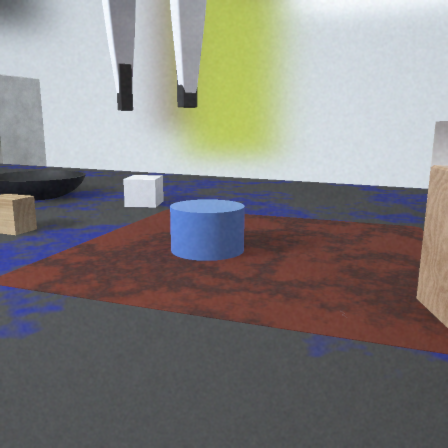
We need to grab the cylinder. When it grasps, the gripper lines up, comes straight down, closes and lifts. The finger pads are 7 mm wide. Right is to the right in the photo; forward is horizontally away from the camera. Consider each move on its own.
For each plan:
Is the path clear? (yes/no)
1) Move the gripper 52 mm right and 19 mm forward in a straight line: yes
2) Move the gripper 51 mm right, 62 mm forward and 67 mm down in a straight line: yes
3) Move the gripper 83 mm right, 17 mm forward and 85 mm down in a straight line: no
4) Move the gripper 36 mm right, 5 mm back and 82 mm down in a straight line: no
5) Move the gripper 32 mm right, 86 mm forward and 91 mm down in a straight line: no
